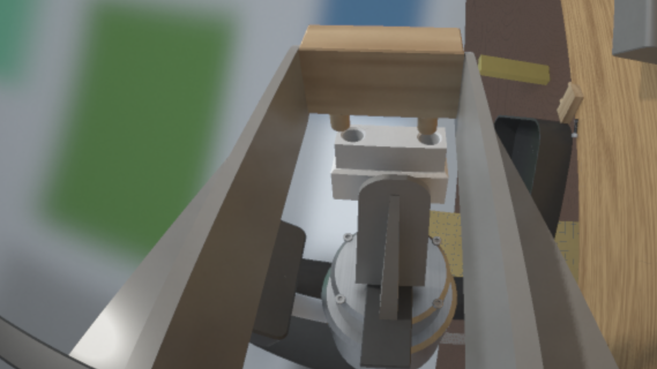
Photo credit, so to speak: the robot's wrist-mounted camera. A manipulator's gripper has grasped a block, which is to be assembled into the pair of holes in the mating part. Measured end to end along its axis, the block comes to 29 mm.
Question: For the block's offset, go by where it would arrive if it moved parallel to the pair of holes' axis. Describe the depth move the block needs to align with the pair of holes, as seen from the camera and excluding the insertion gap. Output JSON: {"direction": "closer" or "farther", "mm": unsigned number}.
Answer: {"direction": "farther", "mm": 10.6}

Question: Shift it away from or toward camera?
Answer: Away

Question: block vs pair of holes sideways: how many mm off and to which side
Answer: 2.2 mm, left

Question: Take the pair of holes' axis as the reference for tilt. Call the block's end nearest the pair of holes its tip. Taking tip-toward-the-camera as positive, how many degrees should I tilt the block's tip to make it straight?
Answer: 7 degrees

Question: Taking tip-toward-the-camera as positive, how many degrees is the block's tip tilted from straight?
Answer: -7 degrees
